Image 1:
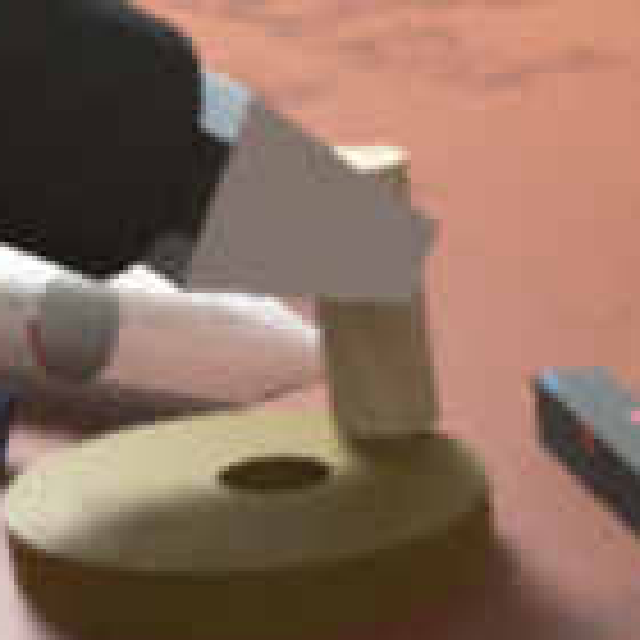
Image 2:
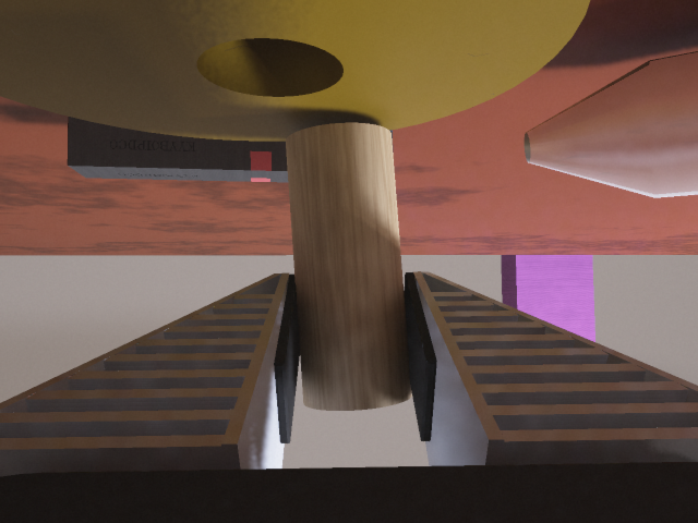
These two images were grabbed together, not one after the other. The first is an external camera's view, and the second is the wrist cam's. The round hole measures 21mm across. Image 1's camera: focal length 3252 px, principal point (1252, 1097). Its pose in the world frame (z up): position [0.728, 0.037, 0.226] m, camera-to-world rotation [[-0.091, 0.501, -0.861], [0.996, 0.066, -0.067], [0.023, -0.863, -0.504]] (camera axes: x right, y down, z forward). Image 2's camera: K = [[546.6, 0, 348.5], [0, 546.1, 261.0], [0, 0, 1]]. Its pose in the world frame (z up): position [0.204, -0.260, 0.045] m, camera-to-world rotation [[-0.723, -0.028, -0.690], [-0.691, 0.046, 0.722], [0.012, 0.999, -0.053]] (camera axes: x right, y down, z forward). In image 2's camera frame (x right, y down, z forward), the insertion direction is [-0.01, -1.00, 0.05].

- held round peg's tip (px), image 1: (386, 421)
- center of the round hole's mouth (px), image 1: (274, 473)
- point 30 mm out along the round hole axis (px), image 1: (253, 317)
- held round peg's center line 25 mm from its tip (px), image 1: (368, 292)
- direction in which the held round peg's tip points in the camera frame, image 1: [0.01, 0.89, 0.46]
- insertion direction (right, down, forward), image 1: [-0.02, 0.86, 0.50]
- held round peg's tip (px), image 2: (338, 139)
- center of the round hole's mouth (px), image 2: (271, 71)
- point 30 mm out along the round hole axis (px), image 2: (272, 277)
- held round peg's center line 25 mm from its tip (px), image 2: (347, 266)
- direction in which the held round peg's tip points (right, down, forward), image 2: [-0.07, -1.00, 0.05]
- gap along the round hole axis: 2.5 mm
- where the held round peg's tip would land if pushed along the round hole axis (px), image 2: (338, 126)
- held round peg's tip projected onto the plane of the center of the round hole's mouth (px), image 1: (387, 433)
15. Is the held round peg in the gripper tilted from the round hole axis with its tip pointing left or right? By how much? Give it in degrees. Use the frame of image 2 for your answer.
3.5° left
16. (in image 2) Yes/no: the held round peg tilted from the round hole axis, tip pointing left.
yes
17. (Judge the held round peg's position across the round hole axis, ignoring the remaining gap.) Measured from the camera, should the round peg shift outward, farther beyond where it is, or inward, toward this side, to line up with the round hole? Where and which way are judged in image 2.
Inward
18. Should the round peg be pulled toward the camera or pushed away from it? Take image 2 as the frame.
pulled
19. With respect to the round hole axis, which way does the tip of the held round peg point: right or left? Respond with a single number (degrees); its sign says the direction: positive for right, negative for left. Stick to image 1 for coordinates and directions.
1.3
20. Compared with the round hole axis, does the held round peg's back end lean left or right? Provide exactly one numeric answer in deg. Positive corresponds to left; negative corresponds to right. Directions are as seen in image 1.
1.3
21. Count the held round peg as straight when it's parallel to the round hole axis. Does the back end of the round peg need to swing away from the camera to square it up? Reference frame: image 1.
No
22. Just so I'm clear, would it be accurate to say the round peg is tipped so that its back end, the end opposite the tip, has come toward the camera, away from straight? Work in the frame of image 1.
No
